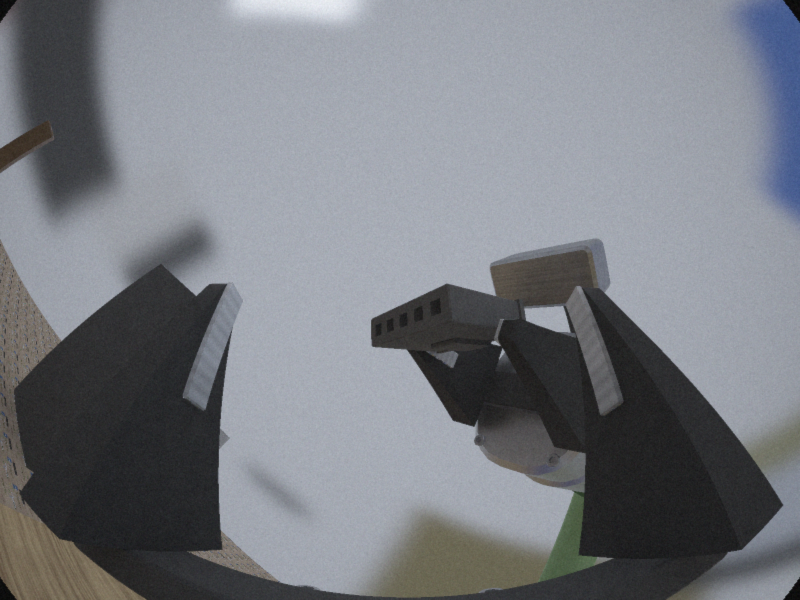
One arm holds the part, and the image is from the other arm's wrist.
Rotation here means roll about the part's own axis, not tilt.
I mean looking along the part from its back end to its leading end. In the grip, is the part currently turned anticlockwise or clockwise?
Clockwise
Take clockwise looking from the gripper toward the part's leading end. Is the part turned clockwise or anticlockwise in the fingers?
Clockwise
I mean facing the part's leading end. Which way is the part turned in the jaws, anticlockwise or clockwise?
Anticlockwise
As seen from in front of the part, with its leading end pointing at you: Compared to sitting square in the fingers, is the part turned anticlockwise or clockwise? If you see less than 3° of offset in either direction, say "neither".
Anticlockwise
